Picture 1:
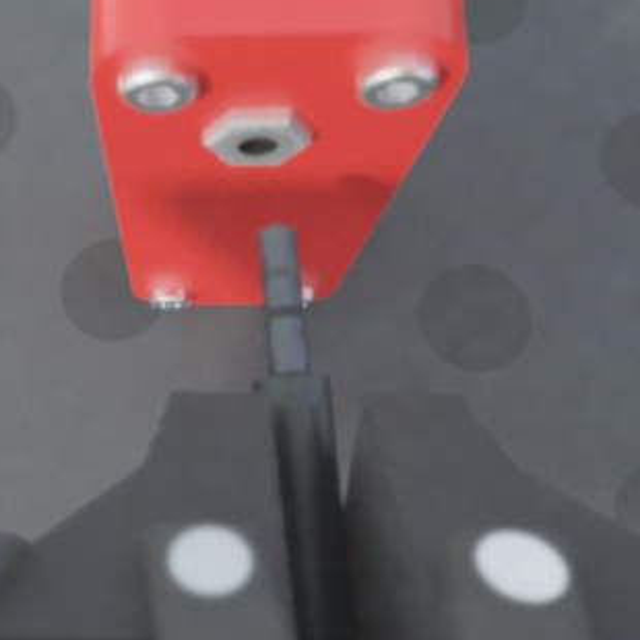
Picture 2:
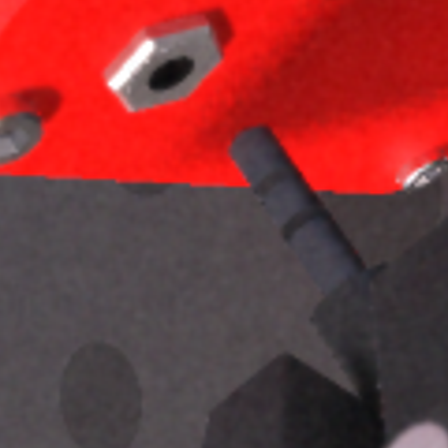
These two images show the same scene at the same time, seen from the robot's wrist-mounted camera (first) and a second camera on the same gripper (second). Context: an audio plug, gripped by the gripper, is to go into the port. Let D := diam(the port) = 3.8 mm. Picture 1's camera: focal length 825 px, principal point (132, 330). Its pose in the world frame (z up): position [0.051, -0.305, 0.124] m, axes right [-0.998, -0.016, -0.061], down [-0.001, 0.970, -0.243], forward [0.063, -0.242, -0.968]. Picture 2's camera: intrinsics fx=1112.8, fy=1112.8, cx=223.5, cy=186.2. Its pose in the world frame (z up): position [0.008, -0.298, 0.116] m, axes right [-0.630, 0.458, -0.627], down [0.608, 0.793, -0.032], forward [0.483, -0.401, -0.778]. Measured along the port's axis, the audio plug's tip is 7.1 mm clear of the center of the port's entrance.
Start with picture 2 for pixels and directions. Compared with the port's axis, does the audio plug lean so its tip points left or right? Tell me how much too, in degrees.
3 deg left

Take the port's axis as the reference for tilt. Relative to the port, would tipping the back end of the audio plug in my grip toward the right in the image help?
No

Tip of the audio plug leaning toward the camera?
No

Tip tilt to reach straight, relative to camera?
2° toward the camera.

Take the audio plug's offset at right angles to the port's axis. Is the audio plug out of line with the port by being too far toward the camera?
No

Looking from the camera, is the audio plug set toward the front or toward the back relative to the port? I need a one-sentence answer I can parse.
It is set toward the back.
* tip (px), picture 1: (276, 228)
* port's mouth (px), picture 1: (257, 146)
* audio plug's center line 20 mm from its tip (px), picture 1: (296, 452)
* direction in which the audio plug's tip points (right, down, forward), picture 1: [-0.04, -0.97, 0.25]
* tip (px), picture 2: (246, 136)
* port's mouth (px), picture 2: (170, 73)
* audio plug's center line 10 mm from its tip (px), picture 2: (321, 246)
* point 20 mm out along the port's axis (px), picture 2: (304, 303)
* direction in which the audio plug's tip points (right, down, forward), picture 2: [-0.49, -0.76, 0.43]
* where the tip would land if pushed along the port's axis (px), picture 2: (201, 61)
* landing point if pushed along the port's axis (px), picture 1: (274, 155)

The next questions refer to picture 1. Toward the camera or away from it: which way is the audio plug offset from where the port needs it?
Away

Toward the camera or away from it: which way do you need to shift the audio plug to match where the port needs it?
Toward
